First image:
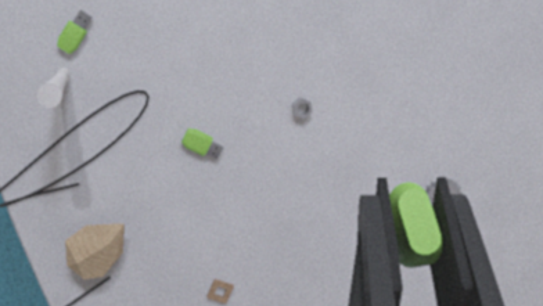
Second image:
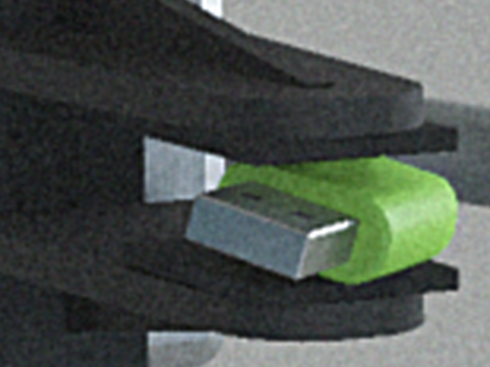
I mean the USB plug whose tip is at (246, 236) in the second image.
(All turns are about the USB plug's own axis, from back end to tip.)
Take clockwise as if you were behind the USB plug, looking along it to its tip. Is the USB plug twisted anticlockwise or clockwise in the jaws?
anticlockwise
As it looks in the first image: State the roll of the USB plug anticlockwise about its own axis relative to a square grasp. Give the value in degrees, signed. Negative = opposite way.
16
